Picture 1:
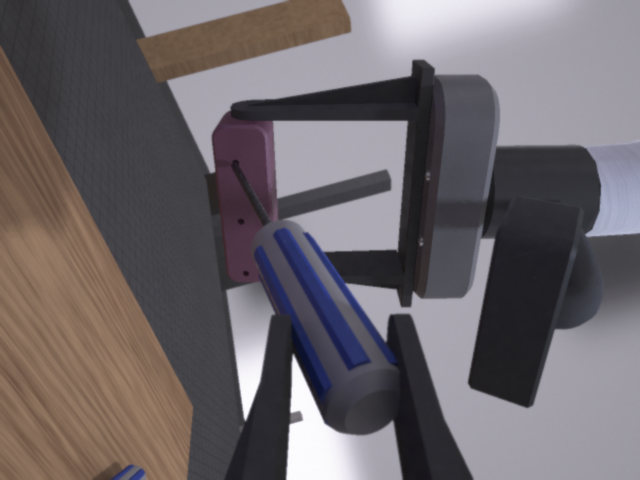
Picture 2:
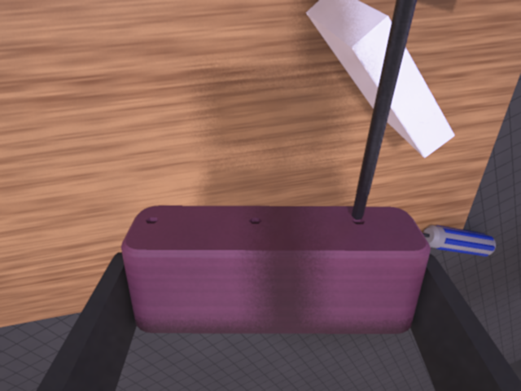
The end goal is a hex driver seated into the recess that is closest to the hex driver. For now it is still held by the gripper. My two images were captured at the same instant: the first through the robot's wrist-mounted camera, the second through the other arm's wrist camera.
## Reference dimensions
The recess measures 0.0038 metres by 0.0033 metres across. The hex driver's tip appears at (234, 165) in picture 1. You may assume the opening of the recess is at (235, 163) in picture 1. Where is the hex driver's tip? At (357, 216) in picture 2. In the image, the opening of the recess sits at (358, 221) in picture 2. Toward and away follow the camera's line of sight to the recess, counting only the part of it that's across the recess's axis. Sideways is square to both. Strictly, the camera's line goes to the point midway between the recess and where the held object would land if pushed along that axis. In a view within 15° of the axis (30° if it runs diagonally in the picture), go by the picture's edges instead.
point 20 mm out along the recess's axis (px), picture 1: (228, 179)
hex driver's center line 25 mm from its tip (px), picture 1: (246, 187)
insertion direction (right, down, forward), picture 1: [0.00, -0.48, 0.88]
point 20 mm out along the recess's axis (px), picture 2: (367, 156)
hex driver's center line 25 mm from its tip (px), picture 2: (372, 149)
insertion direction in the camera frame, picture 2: [-0.01, 0.88, 0.48]
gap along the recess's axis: 2 mm
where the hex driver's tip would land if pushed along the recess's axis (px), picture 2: (356, 220)
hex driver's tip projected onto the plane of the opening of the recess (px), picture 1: (234, 164)
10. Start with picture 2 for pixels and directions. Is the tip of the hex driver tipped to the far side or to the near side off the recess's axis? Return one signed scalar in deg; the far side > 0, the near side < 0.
20
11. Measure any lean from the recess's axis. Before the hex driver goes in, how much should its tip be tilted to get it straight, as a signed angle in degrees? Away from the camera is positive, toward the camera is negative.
-20°
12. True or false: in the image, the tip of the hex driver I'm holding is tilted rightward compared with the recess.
False
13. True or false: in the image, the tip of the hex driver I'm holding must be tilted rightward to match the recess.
True
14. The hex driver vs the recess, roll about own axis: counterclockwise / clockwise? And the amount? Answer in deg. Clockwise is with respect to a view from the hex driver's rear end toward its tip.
Can't tell exactly from this view: probably between 6° clockwise and 25° counterclockwise. I'd look again from closer, or from another side.
